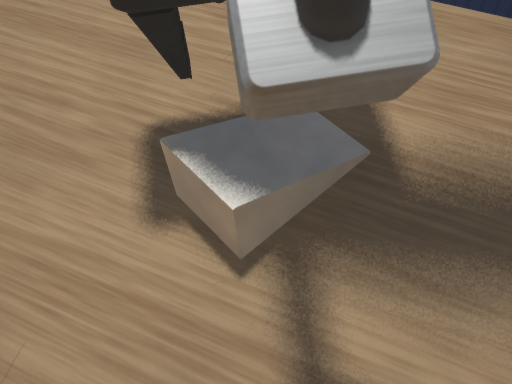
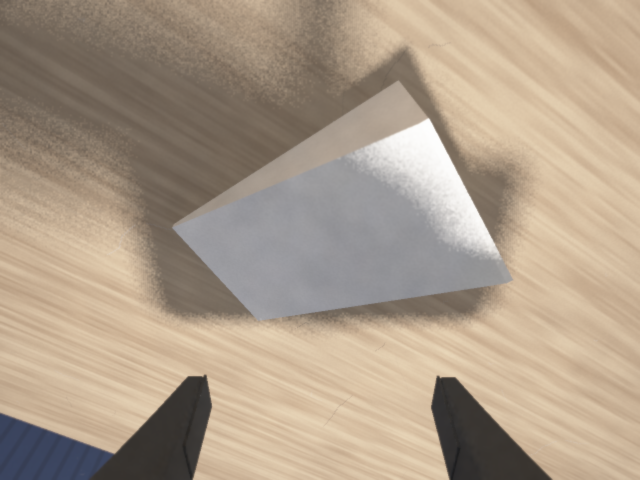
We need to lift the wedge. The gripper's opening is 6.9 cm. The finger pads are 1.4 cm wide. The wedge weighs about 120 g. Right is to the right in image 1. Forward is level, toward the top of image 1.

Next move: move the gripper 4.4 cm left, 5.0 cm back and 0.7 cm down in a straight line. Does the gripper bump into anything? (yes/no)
no
